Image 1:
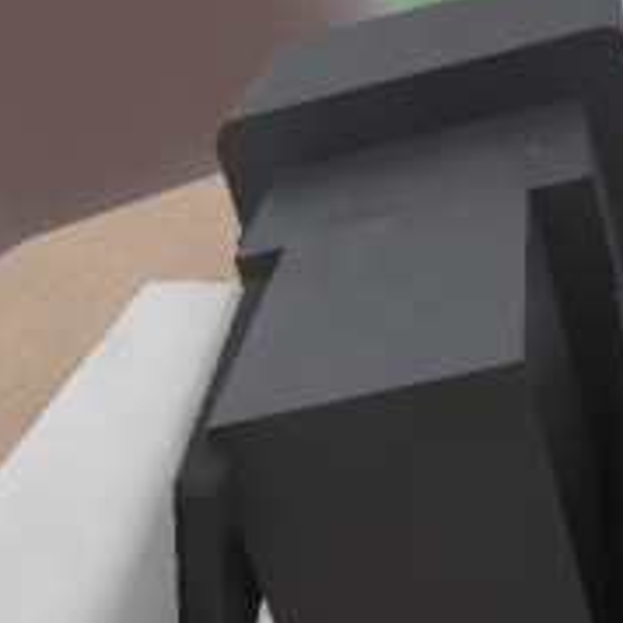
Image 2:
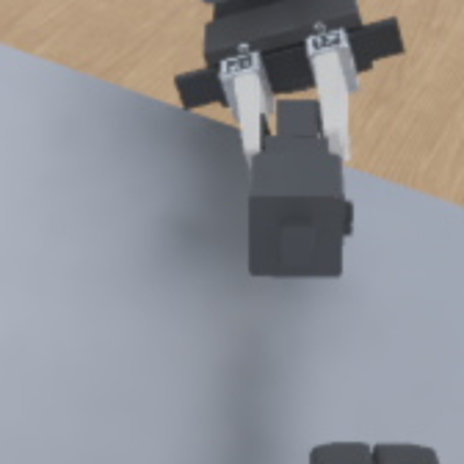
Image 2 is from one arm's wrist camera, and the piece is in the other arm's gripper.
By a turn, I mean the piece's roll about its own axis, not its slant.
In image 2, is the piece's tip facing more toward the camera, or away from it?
Toward
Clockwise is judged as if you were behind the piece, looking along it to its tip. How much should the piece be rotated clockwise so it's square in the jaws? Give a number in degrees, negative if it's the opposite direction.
16
